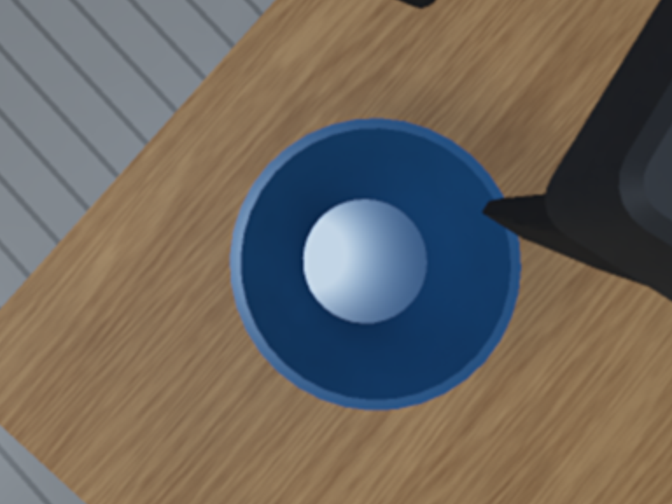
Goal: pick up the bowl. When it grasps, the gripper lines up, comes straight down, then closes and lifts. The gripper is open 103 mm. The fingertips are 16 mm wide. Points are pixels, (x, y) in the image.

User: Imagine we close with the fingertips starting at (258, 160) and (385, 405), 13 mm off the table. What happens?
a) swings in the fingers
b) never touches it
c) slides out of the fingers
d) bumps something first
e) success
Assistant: e
